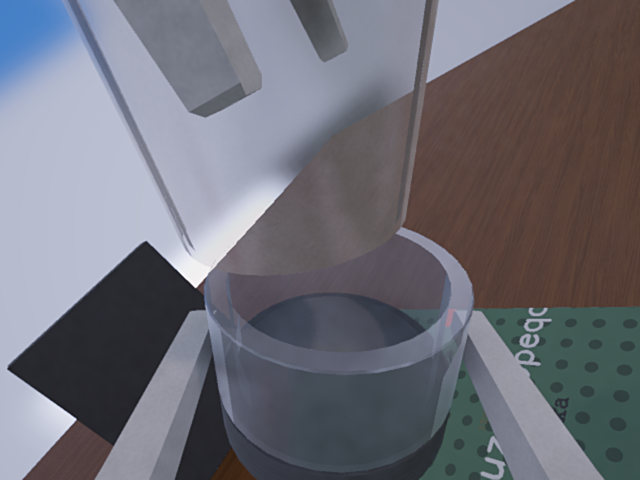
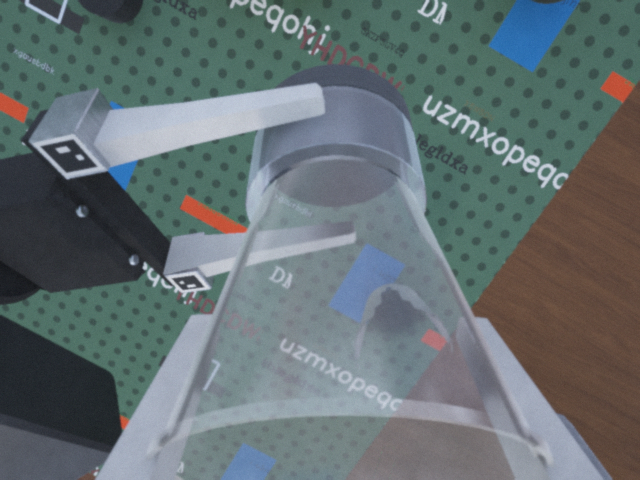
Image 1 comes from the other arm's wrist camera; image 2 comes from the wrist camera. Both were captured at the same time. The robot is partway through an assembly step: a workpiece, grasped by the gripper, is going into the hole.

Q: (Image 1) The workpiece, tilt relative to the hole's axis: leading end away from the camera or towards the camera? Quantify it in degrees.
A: 1° towards

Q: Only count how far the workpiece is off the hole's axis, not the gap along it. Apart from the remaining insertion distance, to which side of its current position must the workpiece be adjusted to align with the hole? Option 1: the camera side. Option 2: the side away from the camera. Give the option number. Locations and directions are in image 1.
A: 1

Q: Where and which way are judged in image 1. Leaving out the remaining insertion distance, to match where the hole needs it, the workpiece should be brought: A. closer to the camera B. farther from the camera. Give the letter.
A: A

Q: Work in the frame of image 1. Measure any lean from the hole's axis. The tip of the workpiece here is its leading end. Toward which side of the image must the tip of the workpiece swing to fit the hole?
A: Left

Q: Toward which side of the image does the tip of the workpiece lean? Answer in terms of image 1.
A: Right

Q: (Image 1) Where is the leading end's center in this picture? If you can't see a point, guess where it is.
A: (294, 214)

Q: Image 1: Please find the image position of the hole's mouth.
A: (337, 271)

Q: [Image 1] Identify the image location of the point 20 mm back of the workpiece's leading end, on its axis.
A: (281, 130)

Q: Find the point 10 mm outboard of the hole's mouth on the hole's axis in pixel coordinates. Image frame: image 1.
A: (338, 236)

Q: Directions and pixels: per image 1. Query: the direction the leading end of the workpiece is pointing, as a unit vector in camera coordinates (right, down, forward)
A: [0.11, 0.89, 0.44]

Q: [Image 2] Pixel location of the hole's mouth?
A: (335, 212)

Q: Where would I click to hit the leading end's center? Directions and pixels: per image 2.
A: (336, 226)

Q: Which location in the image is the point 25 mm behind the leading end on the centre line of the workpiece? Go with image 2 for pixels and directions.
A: (338, 291)

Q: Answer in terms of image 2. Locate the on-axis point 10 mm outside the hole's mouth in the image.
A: (335, 234)

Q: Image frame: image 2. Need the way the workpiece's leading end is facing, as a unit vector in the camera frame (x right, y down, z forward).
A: [0.02, -0.72, 0.70]

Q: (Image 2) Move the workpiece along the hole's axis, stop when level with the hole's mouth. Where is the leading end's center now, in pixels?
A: (335, 192)

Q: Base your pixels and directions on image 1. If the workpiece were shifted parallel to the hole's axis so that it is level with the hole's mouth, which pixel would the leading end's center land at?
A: (295, 267)
